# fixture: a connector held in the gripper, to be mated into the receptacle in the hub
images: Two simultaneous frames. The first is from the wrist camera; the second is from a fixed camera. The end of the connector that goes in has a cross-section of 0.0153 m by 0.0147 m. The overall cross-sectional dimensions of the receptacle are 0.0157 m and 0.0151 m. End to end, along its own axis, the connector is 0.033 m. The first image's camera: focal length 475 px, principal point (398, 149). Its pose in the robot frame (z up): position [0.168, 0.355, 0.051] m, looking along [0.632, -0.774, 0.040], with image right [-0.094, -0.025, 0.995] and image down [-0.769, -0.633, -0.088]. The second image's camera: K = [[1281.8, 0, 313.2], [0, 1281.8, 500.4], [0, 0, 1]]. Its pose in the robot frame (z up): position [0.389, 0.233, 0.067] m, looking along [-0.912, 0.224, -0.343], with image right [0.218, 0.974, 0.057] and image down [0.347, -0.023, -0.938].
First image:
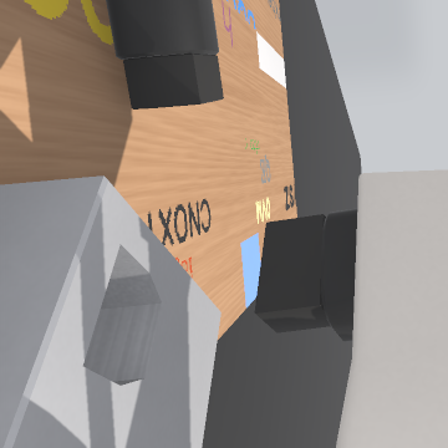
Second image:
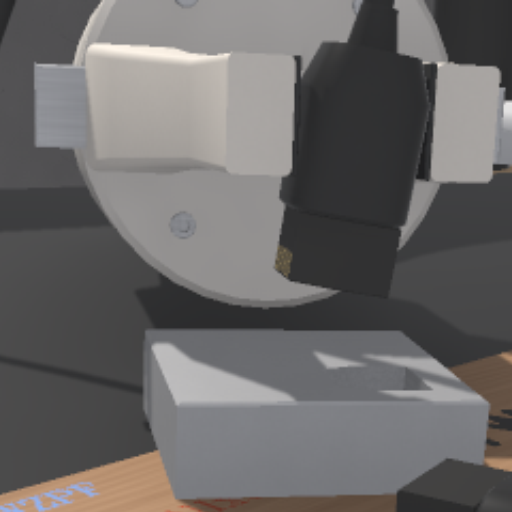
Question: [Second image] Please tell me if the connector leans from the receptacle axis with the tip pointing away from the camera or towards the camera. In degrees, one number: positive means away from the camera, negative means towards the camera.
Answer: -4

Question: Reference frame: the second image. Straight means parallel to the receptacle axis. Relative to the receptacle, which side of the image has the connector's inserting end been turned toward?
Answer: Left

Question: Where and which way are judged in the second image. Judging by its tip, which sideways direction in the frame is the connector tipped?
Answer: Left

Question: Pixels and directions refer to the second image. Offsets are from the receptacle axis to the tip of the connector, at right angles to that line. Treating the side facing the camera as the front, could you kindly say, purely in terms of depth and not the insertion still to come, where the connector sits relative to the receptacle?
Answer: In front of it

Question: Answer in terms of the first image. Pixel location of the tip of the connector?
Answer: (276, 284)

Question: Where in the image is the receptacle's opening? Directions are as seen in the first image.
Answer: (130, 321)

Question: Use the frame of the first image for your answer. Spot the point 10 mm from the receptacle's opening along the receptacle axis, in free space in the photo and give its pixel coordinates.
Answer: (204, 313)

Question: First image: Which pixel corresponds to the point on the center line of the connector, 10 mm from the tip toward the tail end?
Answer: (334, 276)

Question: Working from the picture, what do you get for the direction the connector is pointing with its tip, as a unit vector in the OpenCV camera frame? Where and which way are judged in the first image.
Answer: [-0.98, 0.15, 0.08]

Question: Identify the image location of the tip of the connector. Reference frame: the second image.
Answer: (328, 282)

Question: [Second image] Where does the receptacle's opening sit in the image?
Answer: (374, 377)

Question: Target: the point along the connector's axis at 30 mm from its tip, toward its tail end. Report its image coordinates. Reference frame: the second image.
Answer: (366, 75)

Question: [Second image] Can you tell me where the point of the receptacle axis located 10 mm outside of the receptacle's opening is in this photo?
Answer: (379, 317)

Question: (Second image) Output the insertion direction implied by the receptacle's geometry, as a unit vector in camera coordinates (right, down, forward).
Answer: [-0.06, 0.94, 0.34]

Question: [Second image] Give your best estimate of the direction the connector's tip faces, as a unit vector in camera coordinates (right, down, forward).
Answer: [-0.18, 0.94, 0.28]

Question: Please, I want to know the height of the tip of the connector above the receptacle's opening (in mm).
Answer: 16.9 mm

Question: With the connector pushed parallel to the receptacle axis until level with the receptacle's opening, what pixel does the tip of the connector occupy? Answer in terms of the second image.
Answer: (321, 391)

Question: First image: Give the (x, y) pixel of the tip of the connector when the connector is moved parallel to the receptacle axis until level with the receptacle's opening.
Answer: (174, 294)
